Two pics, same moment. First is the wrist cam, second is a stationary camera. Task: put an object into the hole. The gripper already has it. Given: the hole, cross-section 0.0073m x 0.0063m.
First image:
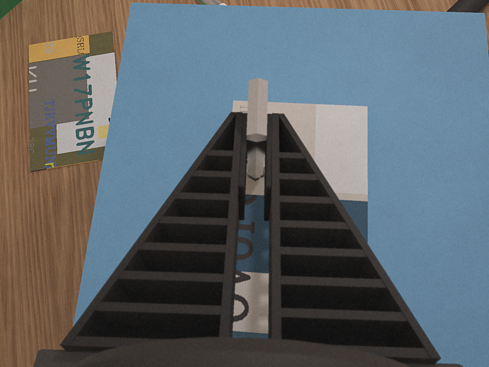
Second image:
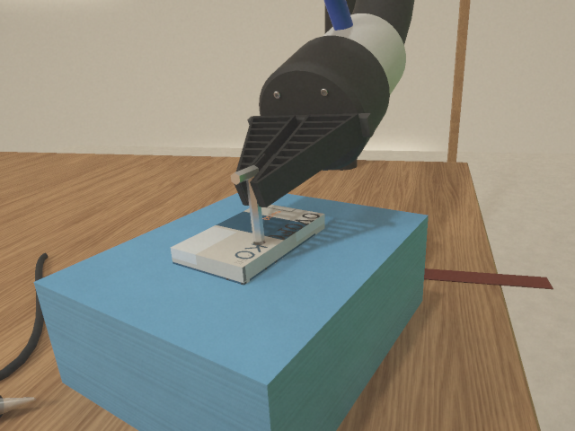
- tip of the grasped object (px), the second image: (259, 240)
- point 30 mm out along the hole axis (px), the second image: (255, 192)
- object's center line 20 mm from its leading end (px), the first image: (256, 151)
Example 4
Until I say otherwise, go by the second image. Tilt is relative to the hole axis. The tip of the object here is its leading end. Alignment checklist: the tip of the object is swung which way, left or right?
right
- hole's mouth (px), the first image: (255, 171)
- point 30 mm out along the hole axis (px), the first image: (252, 141)
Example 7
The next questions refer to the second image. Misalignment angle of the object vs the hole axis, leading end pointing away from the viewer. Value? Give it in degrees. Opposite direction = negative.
-1.8
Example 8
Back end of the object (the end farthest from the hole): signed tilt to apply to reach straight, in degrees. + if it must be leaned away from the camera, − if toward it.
-1.8°
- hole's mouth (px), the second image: (259, 242)
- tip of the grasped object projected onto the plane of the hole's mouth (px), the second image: (259, 242)
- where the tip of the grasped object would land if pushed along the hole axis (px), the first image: (255, 171)
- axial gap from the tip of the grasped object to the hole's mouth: 1.2 mm
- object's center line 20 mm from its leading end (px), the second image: (255, 207)
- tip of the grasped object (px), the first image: (255, 170)
